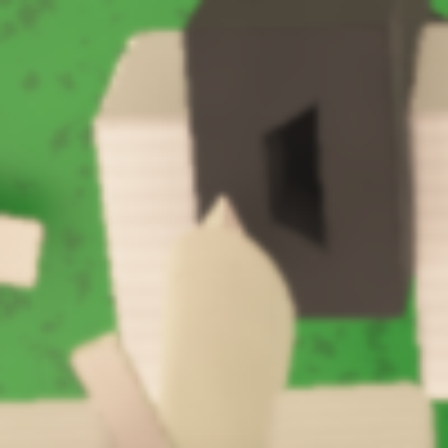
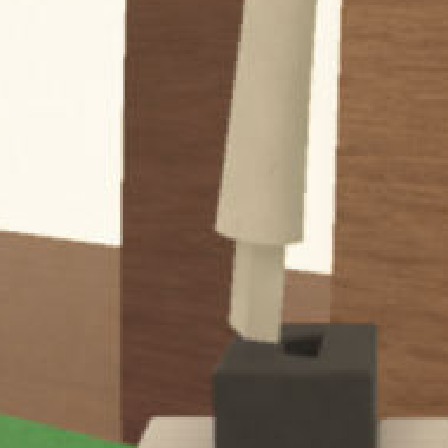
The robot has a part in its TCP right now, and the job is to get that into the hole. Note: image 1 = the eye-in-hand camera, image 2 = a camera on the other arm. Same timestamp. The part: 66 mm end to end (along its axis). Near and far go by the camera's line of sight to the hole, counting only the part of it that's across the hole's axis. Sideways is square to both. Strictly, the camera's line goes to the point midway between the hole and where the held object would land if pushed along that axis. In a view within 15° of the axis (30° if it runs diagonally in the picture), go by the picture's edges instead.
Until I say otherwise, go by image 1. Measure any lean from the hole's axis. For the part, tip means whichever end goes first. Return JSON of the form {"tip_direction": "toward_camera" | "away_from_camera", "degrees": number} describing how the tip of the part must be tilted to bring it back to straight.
{"tip_direction": "toward_camera", "degrees": 2}
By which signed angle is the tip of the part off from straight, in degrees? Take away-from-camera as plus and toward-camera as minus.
+2°
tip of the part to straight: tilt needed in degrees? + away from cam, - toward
-2°
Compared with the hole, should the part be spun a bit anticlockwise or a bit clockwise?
clockwise
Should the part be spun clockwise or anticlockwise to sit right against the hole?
clockwise
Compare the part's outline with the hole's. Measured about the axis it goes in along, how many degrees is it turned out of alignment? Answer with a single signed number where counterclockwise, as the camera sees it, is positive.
+21 degrees
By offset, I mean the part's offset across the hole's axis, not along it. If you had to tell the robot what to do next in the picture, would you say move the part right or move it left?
I'd say move it right.
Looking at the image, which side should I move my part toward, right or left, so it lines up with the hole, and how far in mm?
Right, 2.0 mm
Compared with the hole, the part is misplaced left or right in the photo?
Left
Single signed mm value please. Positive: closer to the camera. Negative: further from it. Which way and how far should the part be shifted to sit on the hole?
6.0
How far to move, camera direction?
6.0 mm toward the camera.
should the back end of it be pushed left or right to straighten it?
left
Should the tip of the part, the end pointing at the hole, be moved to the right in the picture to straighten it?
Yes
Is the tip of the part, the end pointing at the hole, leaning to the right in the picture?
No
